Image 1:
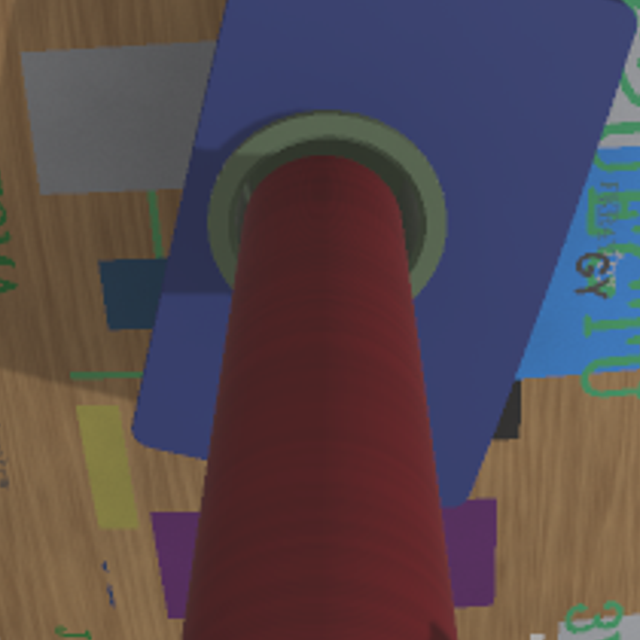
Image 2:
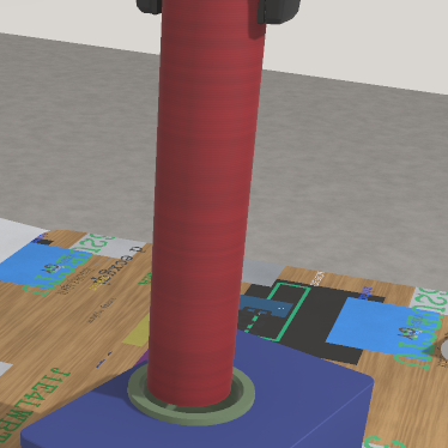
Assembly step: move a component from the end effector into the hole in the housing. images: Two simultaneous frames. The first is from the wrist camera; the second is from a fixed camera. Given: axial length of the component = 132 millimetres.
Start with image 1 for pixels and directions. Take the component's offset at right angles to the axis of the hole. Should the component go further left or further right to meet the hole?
right

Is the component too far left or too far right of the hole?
left
